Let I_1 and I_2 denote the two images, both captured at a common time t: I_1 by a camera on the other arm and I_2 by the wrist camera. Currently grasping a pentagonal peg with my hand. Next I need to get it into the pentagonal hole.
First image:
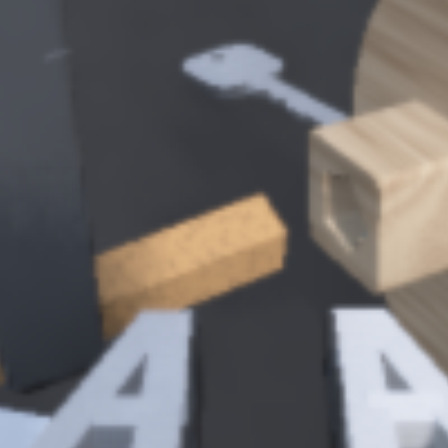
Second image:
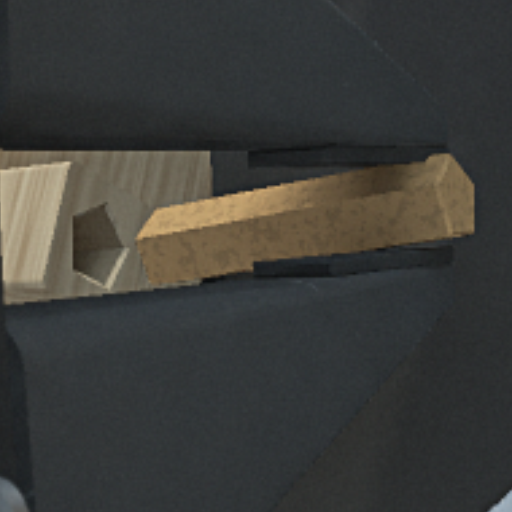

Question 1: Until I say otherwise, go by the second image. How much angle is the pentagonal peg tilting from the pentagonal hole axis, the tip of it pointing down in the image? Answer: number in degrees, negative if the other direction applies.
5
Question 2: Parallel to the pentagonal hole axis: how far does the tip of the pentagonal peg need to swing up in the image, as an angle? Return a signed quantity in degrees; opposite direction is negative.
5
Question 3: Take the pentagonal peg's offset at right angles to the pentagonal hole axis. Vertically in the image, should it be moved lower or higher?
Higher
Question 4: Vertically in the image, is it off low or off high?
Low
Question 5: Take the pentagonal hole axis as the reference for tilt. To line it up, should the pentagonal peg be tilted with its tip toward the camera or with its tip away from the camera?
Tilt it 3° with its tip away from the camera.
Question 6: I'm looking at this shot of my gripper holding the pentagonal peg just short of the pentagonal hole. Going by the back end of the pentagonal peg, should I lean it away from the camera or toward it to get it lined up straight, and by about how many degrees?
Toward the camera, 3°
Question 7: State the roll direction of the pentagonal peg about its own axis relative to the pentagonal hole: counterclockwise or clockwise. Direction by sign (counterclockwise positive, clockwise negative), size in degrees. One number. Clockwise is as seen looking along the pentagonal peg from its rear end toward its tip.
24
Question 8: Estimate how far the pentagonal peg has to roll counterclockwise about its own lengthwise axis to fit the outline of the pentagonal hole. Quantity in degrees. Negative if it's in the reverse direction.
-24
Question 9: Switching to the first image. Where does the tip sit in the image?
x=267, y=230
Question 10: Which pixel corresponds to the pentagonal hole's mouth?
x=342, y=211
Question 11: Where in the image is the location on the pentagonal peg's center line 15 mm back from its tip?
x=153, y=274
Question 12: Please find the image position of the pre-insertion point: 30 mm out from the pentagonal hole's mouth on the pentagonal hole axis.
x=103, y=287
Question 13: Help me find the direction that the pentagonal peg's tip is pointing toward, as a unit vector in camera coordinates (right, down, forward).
[0.83, -0.36, 0.43]
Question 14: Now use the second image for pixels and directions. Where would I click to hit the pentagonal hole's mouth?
x=99, y=245
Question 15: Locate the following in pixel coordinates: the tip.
x=158, y=250
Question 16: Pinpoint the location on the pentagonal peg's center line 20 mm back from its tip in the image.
x=308, y=224
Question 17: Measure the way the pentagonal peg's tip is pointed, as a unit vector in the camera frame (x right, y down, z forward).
[-0.87, 0.16, 0.46]
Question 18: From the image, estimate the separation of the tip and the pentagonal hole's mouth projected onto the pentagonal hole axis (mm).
9.3
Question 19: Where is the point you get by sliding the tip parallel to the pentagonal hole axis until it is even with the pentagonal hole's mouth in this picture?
x=97, y=254
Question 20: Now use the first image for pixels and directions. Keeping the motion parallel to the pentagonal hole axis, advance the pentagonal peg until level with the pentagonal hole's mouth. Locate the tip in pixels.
x=337, y=208
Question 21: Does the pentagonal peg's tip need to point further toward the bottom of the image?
Yes
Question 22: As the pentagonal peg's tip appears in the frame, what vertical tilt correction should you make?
Tip tilted down
